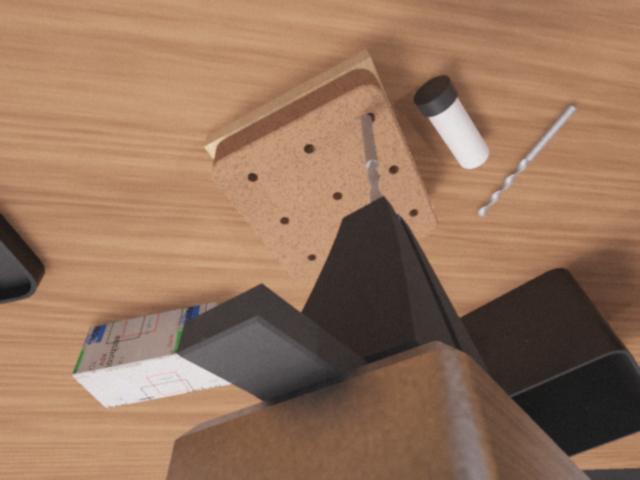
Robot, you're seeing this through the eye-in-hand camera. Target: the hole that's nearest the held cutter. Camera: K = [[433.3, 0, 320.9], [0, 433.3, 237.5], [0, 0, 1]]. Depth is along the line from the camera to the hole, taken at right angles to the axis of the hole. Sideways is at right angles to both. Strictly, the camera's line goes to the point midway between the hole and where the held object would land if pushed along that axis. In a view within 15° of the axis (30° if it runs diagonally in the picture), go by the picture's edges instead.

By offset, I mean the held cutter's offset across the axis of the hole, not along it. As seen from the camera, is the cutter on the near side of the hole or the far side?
near
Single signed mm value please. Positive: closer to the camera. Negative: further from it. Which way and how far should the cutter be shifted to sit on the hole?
-1.3
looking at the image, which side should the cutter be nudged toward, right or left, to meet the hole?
right
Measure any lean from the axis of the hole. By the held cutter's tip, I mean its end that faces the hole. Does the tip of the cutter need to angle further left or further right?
Further left
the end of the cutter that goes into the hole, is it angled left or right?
right
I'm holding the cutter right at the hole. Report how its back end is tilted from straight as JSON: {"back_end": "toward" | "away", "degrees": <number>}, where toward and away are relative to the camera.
{"back_end": "away", "degrees": 2}
